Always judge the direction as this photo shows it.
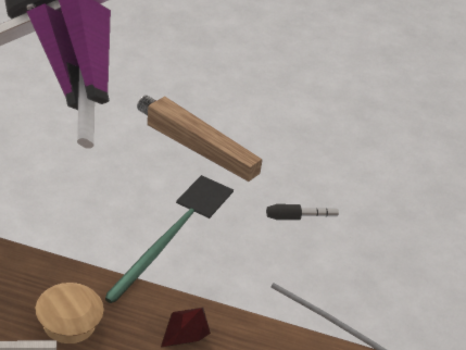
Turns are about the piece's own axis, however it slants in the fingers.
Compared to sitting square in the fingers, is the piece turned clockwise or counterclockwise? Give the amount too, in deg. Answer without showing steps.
counterclockwise, 14°
